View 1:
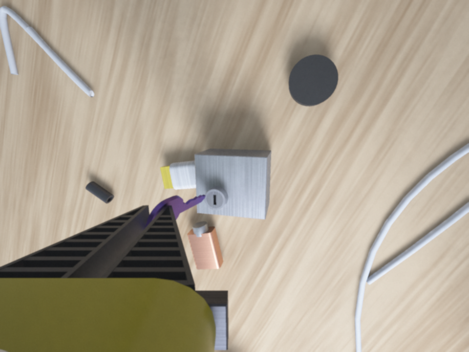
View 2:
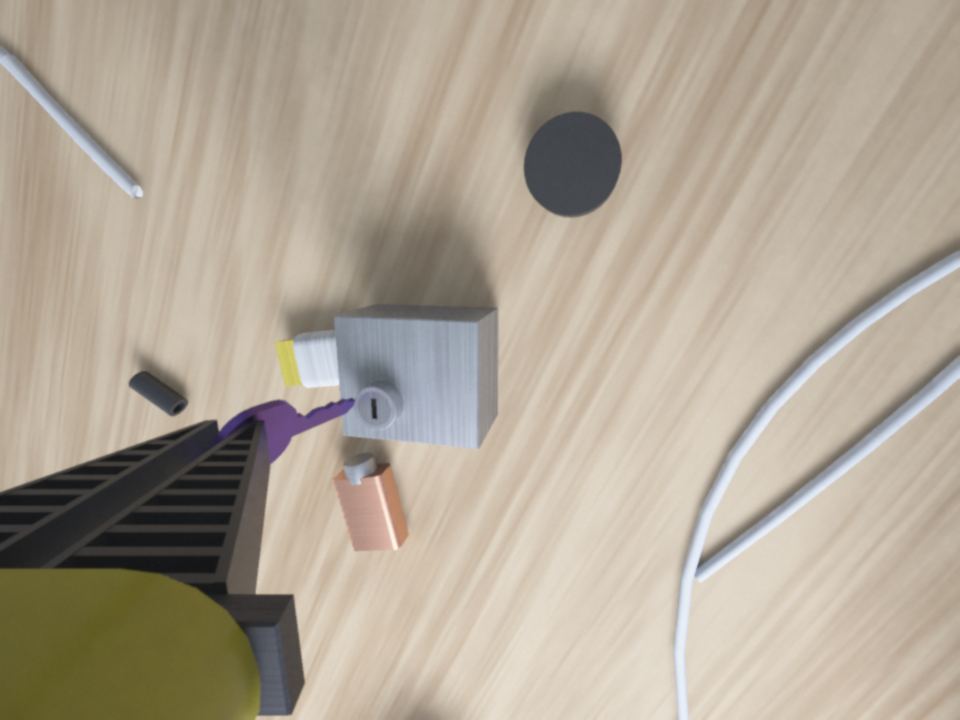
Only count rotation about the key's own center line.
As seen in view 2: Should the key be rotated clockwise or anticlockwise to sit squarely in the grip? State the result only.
anticlockwise
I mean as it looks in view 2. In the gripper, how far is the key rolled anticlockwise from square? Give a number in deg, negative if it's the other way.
-26
